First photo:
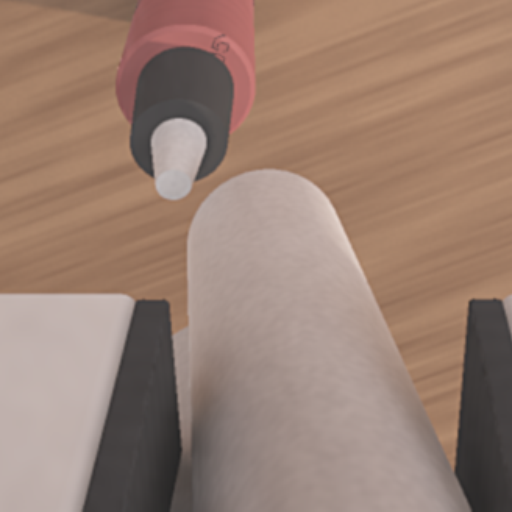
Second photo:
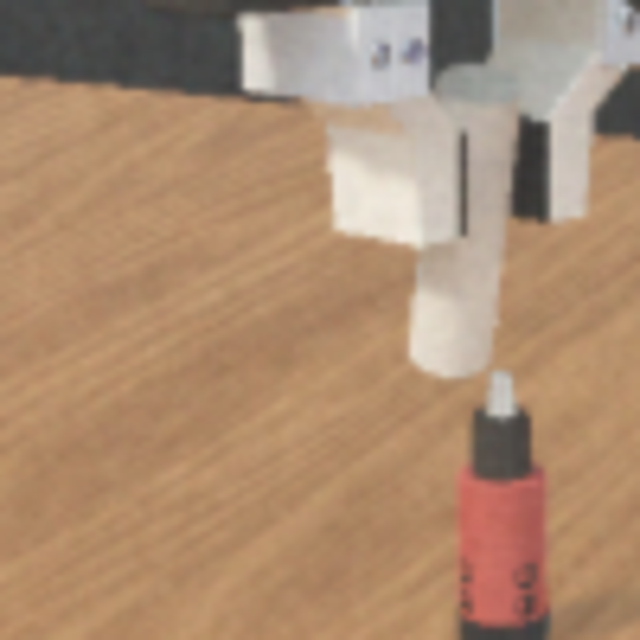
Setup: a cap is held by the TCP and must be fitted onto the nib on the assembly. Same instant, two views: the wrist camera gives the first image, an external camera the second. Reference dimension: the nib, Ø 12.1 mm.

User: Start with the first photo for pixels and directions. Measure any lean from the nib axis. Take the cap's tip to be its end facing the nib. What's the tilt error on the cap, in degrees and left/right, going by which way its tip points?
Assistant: 3.5° left
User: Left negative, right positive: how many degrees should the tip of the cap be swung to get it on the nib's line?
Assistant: 3.5°
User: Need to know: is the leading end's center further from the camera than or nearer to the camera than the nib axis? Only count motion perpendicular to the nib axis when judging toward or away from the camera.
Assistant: further
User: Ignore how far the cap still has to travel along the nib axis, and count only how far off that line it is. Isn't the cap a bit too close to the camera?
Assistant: No
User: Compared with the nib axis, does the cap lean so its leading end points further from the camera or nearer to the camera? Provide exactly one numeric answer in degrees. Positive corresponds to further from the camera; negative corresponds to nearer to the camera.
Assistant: 14.6
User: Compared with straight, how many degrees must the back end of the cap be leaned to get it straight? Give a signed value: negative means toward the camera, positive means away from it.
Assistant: +14.6°
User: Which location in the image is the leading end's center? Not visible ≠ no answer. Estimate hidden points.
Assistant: [264, 243]
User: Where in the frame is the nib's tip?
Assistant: [173, 184]
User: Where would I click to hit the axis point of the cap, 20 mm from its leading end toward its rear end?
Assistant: [289, 352]
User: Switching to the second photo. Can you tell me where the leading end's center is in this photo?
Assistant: [449, 356]
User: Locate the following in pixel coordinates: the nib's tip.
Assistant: [500, 372]
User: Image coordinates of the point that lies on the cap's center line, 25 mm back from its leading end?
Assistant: [462, 240]
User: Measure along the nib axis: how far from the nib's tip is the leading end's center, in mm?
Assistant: 4.5 mm
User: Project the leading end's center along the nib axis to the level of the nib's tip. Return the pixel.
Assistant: [450, 379]
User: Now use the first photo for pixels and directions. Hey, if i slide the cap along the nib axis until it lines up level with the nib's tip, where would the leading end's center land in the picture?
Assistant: [263, 214]
